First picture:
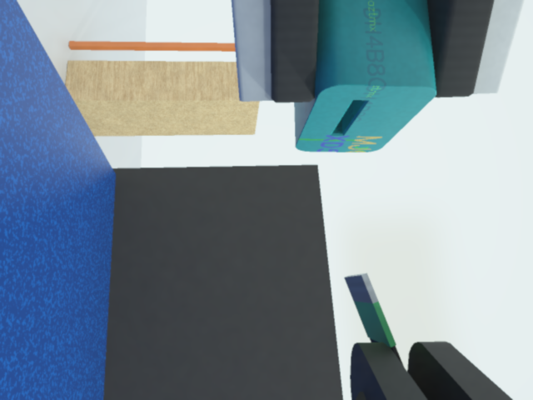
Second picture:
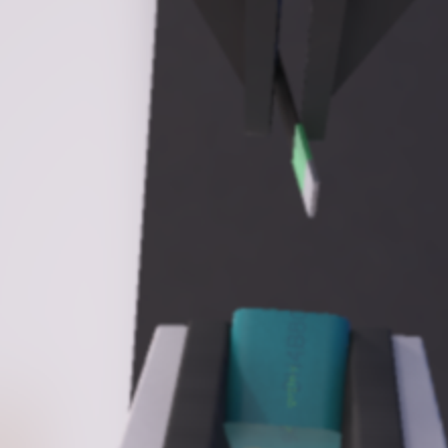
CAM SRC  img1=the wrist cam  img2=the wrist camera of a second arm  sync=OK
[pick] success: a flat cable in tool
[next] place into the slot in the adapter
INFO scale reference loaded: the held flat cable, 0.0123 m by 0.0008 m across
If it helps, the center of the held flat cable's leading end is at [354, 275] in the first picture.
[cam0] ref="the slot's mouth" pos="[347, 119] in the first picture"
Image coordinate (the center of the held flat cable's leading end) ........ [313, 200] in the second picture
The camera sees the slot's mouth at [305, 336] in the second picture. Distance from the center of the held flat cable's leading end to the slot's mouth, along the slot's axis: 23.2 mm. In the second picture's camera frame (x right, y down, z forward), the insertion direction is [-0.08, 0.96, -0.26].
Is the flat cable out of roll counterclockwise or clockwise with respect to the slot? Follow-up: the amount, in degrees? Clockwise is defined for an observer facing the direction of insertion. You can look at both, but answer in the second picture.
Counterclockwise, 4°

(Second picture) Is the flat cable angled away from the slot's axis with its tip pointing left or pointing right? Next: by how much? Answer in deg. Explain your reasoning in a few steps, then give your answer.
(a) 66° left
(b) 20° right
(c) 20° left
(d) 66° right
Tip at [313, 200]
20 mm back along its center line: [281, 89]
If it were straight, that would be at [324, 85]
The difference has a component of 42.3 px left
At about 6.26 px/mm, that's 42.3 / 6.26 = 6.8 mm
Its tail end leans asin(6.8 / 20) = 20° that way, so its tip points right
Answer: b

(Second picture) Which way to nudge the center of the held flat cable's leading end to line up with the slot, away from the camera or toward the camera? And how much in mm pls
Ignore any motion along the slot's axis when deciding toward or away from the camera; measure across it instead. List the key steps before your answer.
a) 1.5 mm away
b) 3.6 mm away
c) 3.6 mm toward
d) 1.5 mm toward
The second picture: tip at [313, 200], slot at [305, 336]
The first picture: tip at [354, 275], slot at [347, 119]
Let g be the gap along the axis, d the offset away from the second picture's camera, and s the offset to the right in the second picture
s ≈ -0.6 mm
In the second picture it looks 21.2 mm out along the axis: 0.96 g - 0.29 d = 21.2
In the first picture it looks 22.9 mm out along the axis: 0.93 g + 0.36 d - 0.09 s = 22.9
Solving: g = 23.2 mm, d = 3.6 mm
Answer: c

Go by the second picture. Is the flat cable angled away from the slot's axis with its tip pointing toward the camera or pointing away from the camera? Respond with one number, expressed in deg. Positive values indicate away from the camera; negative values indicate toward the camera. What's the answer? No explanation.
-1
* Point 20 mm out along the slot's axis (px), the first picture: [354, 251]
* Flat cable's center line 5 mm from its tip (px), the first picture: [367, 307]
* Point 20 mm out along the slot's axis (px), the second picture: [316, 210]
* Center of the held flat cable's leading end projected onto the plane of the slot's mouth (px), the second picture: [301, 342]
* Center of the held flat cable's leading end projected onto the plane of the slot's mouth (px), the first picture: [346, 128]

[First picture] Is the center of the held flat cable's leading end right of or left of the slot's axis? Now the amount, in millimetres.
Left, 0.3 mm

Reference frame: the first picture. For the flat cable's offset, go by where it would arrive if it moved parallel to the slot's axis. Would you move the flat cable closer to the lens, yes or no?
Yes

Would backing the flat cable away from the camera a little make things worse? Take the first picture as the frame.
Yes
